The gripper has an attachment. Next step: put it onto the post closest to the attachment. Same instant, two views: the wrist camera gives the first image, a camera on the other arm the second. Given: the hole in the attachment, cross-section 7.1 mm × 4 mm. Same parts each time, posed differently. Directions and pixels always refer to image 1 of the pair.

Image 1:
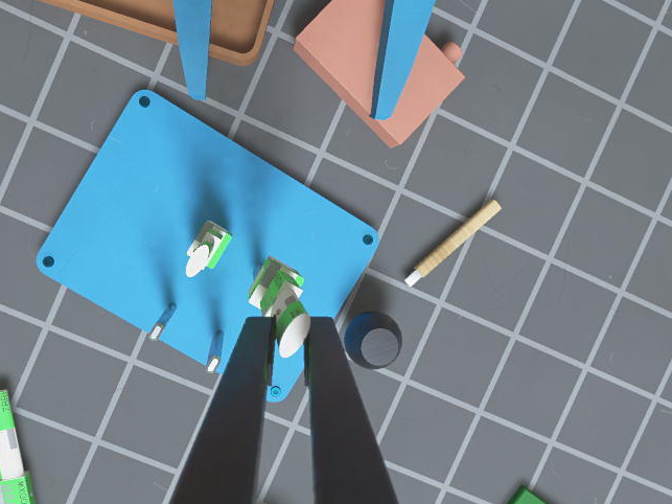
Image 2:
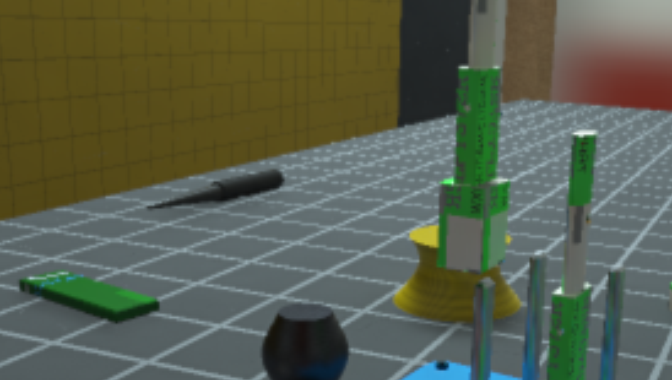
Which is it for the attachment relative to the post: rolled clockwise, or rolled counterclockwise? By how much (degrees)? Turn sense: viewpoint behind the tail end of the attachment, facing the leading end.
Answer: 1 degree counterclockwise
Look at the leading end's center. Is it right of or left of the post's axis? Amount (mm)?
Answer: 4 mm right
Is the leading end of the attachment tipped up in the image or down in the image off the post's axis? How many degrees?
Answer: 0 degrees
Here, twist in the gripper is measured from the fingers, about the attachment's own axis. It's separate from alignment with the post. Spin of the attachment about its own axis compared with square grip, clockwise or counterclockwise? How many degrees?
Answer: 30 degrees clockwise

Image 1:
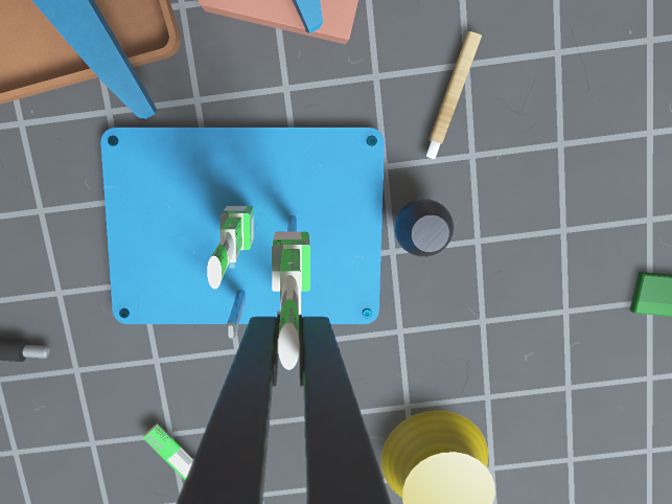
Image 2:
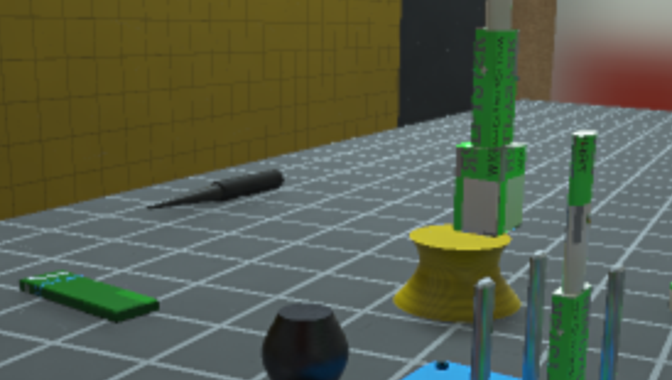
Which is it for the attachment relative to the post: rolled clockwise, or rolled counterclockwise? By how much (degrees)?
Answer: 0 degrees
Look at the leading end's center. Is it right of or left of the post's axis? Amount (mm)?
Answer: 0 mm
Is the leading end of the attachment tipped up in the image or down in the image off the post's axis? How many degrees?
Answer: 0 degrees
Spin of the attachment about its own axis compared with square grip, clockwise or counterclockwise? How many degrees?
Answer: 0 degrees

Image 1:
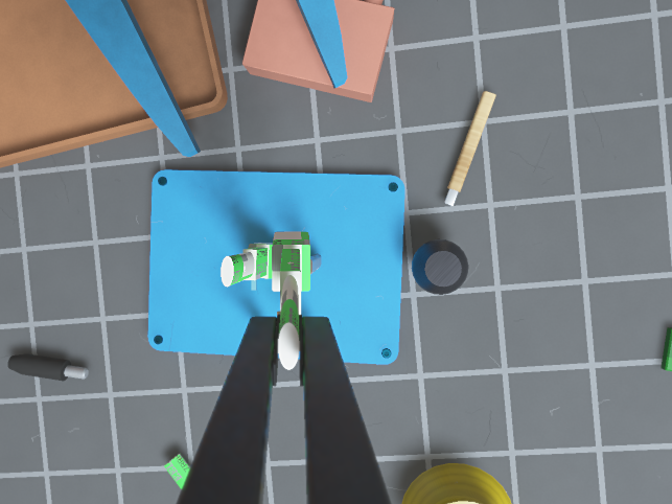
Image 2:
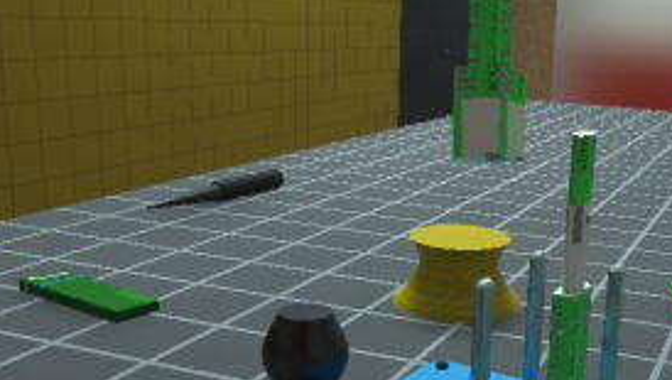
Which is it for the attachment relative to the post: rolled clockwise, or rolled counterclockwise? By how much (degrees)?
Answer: 1 degree counterclockwise
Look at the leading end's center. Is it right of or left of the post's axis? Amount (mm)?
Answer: 2 mm left
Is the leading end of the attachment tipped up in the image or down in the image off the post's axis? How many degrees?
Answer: 11 degrees up
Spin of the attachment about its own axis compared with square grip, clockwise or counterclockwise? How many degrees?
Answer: 0 degrees

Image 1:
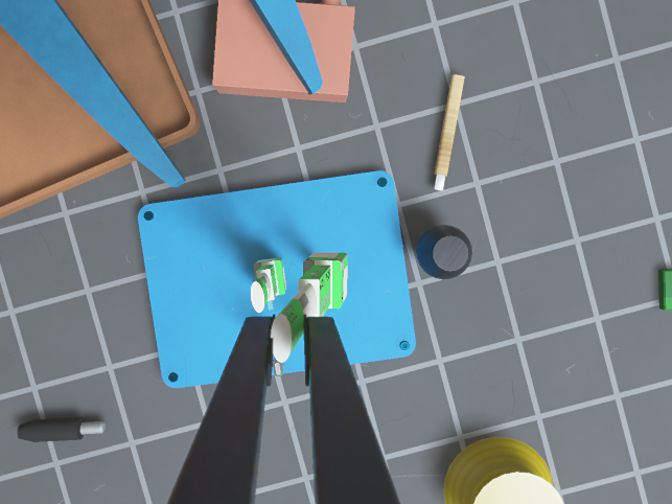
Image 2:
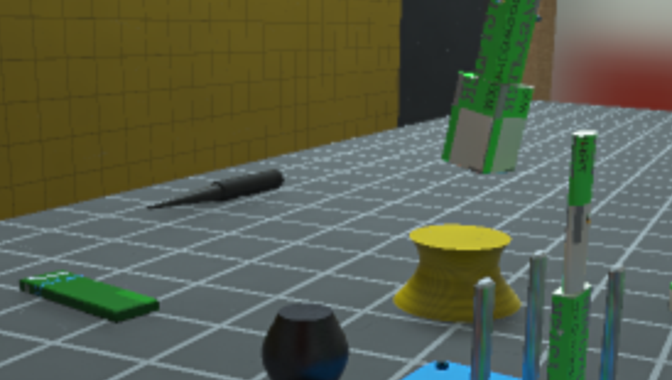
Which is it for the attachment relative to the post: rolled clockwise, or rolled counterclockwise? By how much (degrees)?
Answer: 8 degrees clockwise
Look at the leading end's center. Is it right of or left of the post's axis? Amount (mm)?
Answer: 1 mm right
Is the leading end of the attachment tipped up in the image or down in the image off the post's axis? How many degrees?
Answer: 4 degrees up
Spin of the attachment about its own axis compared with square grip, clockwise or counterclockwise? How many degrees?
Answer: 0 degrees

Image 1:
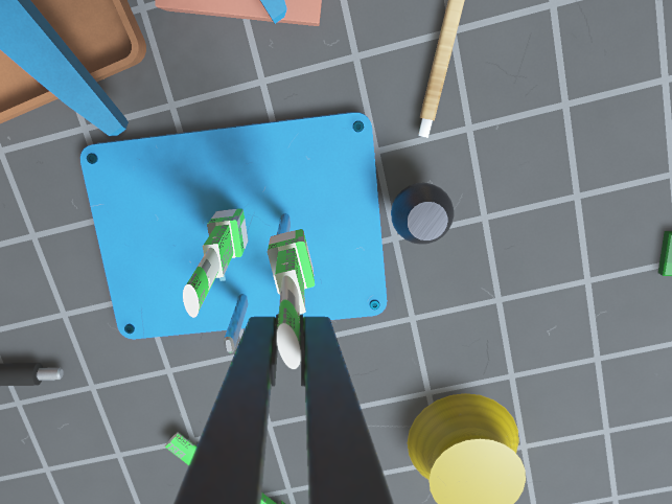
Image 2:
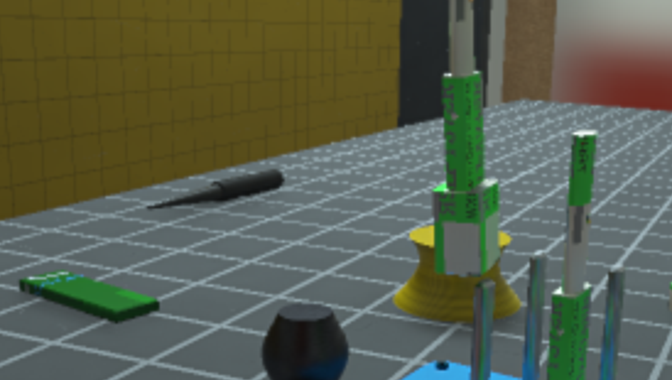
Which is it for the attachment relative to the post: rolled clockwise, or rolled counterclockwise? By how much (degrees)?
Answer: 7 degrees counterclockwise
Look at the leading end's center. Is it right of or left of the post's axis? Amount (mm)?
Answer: 4 mm right
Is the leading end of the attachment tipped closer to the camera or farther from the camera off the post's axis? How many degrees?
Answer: 4 degrees farther
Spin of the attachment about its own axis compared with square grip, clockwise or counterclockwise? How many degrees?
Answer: 14 degrees counterclockwise
